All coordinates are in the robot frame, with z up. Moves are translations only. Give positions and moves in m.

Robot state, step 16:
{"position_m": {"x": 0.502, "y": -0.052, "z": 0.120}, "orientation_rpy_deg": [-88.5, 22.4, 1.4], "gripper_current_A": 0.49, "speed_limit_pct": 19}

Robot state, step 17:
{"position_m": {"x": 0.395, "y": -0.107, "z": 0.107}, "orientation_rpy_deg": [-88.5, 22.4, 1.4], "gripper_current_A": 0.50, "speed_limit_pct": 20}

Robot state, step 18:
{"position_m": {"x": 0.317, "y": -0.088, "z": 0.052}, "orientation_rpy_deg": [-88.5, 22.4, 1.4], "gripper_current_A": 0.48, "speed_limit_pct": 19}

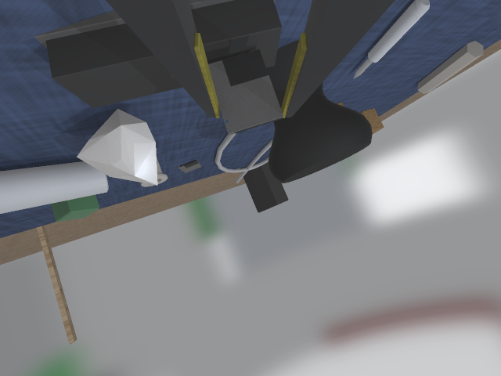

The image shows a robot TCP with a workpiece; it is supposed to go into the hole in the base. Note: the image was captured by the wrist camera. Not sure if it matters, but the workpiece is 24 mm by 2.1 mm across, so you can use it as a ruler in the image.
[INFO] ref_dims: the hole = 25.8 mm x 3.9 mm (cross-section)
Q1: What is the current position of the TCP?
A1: {"x": 0.317, "y": -0.088, "z": 0.052}

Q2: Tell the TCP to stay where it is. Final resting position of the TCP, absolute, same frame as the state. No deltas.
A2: {"x": 0.317, "y": -0.088, "z": 0.052}
